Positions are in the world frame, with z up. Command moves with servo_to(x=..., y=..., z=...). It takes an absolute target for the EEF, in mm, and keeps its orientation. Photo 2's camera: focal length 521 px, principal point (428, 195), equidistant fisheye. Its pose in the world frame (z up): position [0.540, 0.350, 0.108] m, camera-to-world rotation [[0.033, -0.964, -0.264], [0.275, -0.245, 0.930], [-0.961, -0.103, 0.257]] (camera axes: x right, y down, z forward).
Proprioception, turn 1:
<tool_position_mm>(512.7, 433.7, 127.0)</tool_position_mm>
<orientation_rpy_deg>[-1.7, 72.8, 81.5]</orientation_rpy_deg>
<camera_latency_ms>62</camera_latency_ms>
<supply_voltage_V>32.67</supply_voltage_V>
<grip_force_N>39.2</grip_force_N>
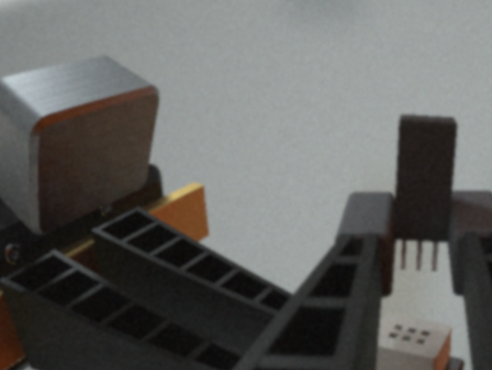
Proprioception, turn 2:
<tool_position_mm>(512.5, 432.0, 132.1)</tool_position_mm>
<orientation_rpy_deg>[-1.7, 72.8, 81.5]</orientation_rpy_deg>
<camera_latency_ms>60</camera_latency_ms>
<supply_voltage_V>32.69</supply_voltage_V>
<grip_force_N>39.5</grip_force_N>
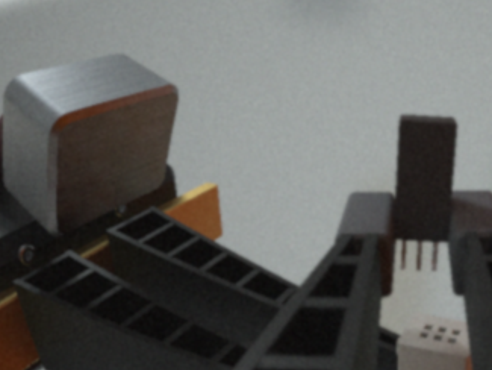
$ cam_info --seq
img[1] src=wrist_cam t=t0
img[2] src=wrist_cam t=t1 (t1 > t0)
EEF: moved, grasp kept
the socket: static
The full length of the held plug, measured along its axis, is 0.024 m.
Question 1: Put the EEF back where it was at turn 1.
servo_to(x=512.7, y=433.7, z=127.0)
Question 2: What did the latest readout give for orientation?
[-1.7, 72.8, 81.5]
